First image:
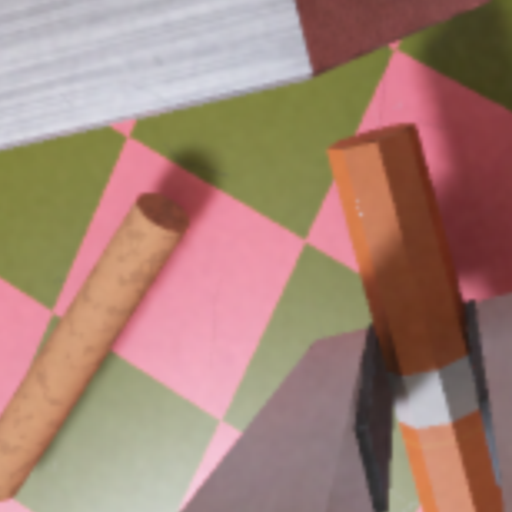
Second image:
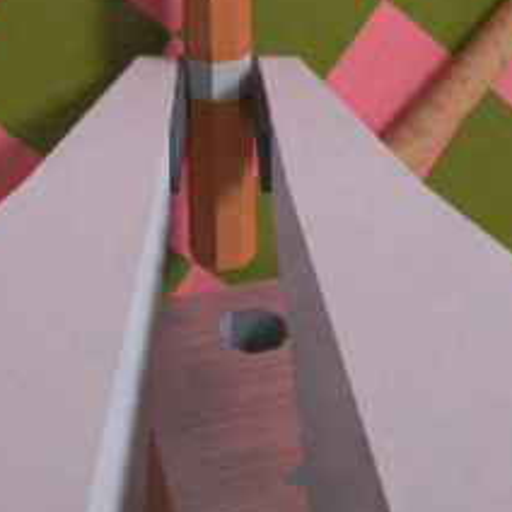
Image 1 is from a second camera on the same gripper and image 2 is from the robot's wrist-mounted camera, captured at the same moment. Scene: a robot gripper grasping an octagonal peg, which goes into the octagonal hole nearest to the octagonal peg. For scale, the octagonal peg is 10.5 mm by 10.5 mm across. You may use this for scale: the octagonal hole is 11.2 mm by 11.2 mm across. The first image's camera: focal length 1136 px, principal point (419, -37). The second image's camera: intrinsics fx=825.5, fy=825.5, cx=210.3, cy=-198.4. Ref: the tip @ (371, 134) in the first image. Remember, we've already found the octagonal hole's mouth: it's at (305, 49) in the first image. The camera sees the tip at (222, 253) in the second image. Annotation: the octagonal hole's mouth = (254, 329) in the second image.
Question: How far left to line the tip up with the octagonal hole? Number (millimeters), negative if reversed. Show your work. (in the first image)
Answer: Tip at (371, 134), octagonal hole at (305, 49)
Gap along the axis ≈ 12.0 mm
Pushed straight in, it lands at (347, 38)
Its miss has a component of 43.4 px right
Scale that way ≈ 8.3 px/mm
Offset = 43.4 / 8.3 = 5.2 mm
Final answer: 5.2
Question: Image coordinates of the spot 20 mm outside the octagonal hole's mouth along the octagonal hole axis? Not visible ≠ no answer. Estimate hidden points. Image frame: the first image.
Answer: (345, 210)
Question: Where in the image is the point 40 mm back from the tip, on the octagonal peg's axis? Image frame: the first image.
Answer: (456, 455)
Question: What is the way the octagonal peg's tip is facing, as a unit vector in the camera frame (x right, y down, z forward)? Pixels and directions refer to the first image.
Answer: [-0.26, -0.97, 0.02]
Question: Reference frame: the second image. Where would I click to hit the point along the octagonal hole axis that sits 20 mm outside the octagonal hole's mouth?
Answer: (252, 209)
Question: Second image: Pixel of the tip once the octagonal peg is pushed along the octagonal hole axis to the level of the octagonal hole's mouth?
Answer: (223, 324)
